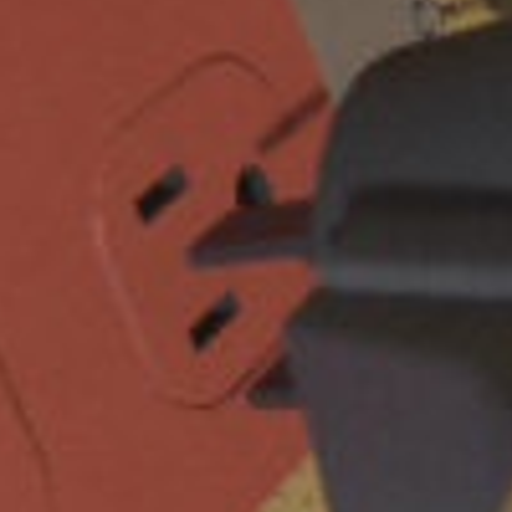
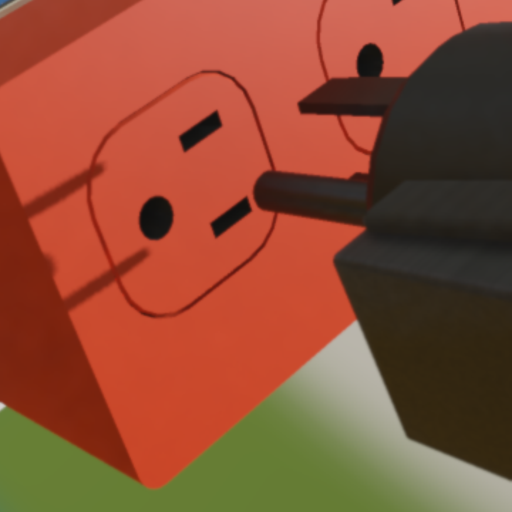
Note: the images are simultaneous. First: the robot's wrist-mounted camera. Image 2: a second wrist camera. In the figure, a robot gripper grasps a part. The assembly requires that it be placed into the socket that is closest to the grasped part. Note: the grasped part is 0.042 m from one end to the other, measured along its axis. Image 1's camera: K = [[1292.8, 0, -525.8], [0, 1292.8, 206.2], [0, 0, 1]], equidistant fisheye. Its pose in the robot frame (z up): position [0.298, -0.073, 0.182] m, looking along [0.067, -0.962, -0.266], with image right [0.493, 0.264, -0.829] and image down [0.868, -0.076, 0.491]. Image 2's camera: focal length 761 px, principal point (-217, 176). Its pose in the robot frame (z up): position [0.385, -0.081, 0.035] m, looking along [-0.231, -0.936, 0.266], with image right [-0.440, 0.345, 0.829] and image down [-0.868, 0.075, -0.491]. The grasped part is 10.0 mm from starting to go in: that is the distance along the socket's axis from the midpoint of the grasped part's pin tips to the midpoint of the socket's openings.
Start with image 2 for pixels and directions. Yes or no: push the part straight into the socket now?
No. Swing the part's tail end 2° up in the image, pivoting on its tip. Shift the part 4.7 mm down in the image and 4.9 mm toward the camera. Then slide it straight in.

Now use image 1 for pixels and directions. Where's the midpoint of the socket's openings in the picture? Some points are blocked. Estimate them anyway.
(220, 228)

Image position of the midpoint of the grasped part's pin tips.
(270, 276)

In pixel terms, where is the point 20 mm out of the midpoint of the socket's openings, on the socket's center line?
(399, 211)

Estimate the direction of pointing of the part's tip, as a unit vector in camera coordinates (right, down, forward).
[-0.24, 0.12, 0.96]

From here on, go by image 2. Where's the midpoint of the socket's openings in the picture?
(188, 194)

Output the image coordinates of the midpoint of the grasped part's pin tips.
(297, 164)

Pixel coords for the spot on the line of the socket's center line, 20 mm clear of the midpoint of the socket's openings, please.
(354, 213)

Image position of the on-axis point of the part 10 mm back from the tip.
(392, 174)

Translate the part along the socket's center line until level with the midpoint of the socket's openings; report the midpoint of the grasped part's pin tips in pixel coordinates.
(221, 160)

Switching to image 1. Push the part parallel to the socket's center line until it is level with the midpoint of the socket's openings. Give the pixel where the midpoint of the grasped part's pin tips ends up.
(184, 280)
